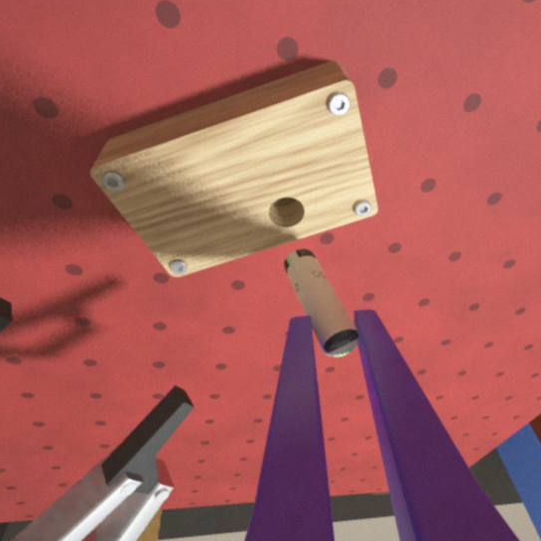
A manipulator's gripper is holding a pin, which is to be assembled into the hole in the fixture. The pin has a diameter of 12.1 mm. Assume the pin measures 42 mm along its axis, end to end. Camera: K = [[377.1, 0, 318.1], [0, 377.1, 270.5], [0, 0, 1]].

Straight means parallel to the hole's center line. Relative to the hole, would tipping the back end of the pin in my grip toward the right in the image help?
No

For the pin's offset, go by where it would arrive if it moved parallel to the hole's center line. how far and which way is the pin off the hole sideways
1.3 mm right

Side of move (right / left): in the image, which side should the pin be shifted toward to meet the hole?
Left

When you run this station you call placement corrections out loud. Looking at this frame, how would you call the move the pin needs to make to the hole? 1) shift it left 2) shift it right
1

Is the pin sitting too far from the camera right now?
Yes

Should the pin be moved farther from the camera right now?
No
